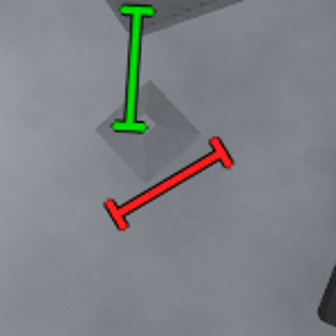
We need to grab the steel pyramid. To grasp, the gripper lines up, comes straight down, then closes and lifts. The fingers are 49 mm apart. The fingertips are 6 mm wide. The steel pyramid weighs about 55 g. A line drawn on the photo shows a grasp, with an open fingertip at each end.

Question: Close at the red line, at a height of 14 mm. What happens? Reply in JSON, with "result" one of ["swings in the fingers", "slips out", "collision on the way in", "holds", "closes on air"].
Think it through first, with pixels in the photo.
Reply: Open fingertips: (116, 214) and (221, 152)
Way in: clear.
Between the pads: nothing. They close 16 mm to the side of it.
Answer: {"result": "closes on air"}
